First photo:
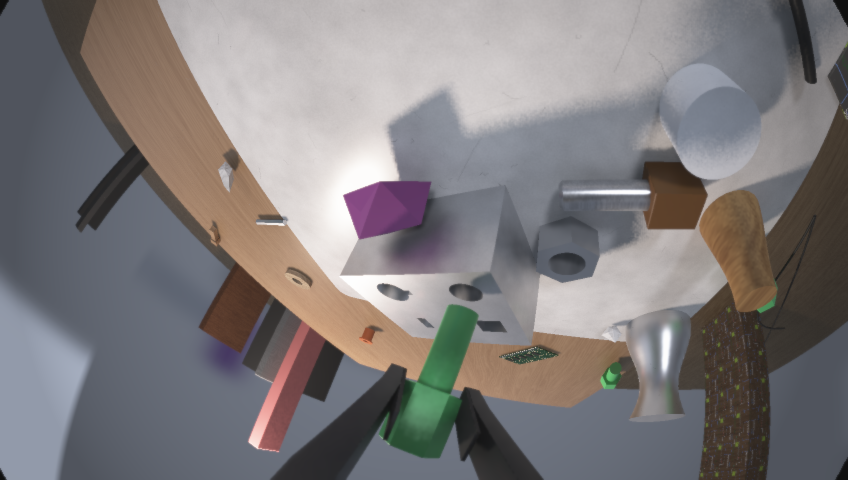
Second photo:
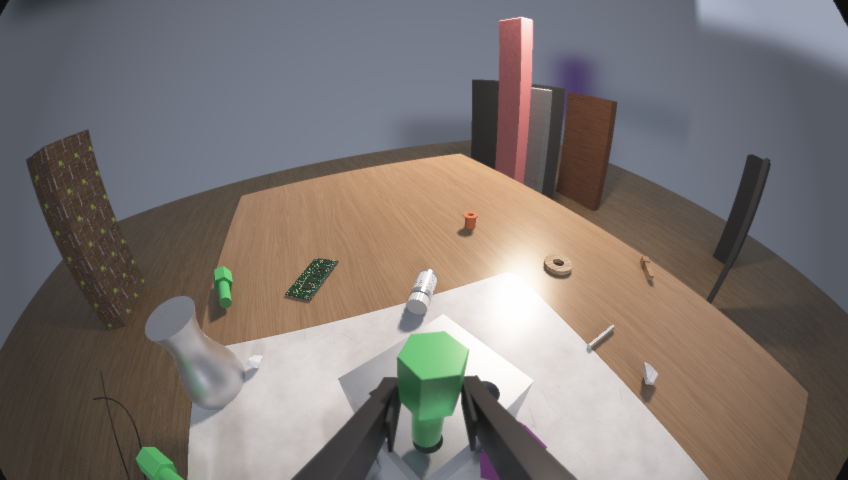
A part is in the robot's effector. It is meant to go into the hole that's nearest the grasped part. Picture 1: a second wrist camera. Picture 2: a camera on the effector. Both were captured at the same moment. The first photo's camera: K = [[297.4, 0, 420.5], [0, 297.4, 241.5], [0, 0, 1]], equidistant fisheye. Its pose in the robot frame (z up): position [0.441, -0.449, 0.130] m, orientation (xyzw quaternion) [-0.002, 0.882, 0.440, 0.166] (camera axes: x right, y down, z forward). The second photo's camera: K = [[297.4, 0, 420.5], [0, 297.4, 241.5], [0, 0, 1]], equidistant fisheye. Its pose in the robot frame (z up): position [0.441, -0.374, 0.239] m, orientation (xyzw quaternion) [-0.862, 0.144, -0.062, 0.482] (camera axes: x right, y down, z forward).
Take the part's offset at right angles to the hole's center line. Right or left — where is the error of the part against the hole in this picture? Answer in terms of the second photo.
Left
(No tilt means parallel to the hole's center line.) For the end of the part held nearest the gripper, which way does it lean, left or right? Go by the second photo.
right
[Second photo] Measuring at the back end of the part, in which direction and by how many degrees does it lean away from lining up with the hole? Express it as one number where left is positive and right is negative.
-3.9°
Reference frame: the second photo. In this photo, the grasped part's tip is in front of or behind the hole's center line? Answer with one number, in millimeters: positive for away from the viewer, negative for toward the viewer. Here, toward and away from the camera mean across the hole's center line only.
-0.4
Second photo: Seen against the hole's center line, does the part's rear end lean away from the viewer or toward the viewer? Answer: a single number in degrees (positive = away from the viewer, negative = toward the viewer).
6.1
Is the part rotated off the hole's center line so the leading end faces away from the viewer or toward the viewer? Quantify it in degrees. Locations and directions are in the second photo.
toward, 6.1 degrees
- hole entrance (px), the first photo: x=465, y=292
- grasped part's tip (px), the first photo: x=462, y=311
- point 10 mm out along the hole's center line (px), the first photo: x=461, y=309
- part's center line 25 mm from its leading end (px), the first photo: x=445, y=357
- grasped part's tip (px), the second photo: x=426, y=434
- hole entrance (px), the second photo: x=427, y=440
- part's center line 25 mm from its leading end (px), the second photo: x=428, y=413
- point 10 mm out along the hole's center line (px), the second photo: x=427, y=434
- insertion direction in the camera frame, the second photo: [0.03, 0.85, 0.53]
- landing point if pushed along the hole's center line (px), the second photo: x=426, y=440
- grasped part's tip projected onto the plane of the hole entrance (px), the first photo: x=467, y=293
